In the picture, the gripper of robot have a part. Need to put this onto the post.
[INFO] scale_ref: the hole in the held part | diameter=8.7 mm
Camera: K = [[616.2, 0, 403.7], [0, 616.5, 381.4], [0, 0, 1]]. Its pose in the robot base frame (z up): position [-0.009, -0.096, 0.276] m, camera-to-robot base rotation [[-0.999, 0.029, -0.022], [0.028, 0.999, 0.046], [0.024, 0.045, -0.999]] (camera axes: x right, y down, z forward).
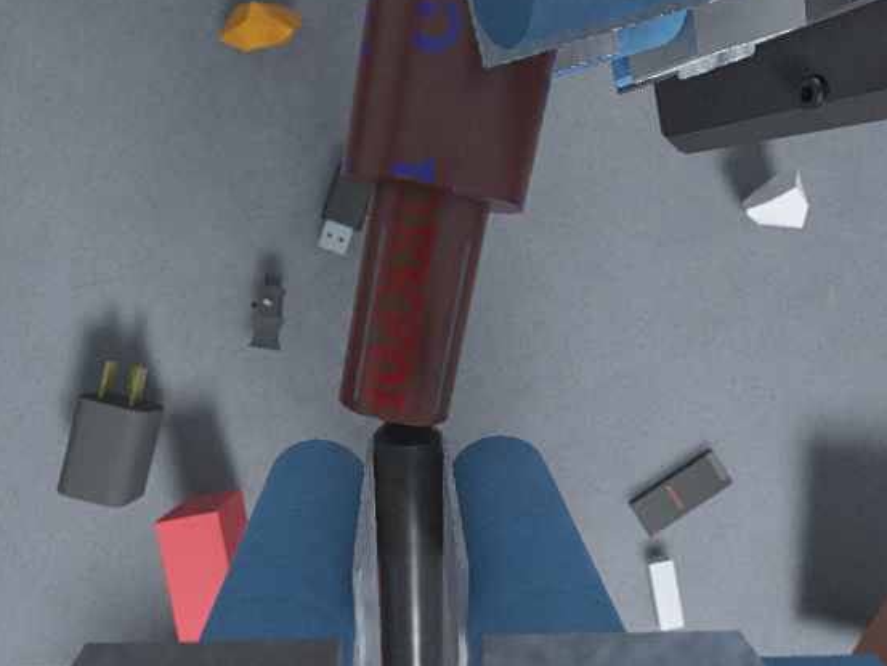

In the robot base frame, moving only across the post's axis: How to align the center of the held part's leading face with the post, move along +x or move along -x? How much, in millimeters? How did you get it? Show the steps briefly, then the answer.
Move right ≈ 1.7 mm, along [-1.00, 0.00, 0.01]
Move to the far side ≈ 0.4 mm, along [-0.01, -0.20, -0.98]
x: 1.7 × -1.0 + 0.4 × -0.01 = -1.7 mm
Answer: 1.7 mm -x

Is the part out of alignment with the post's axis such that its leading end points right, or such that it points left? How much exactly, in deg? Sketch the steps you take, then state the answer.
Leading end at [393, 408]
30 mm back along its center line: [440, 148]
If it were straight, that would be at [385, 142]
The difference has a component of 55.2 px right
At about 9.17 px/mm, that's 55.2 / 9.17 = 6.0 mm
Its rear end leans asin(6.0 / 30) = 12° that way, so its leading end points left
Answer: 12° left

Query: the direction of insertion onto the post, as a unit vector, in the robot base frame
[0.00, 0.98, -0.20]

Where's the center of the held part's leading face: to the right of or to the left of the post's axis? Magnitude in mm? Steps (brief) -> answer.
Leading end at [393, 408], post at [407, 419]
Gap along the axis ≈ 1.5 mm
Pushed straight on, it lands at [393, 420]
Its miss has a component of 13.8 px left
Scale that way ≈ 8.29 px/mm
Offset = 13.8 / 8.29 = 1.7 mm
Answer: 1.7 mm left

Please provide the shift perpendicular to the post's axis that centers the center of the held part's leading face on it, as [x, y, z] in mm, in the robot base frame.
[-1.7, -0.1, -0.3]

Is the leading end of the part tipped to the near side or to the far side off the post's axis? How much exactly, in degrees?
3° to the near side

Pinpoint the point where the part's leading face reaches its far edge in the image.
[392, 396]

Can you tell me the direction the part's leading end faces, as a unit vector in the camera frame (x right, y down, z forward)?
[-0.18, 0.96, 0.19]

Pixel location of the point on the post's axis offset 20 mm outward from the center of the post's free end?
[403, 250]

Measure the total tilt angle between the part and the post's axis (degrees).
12
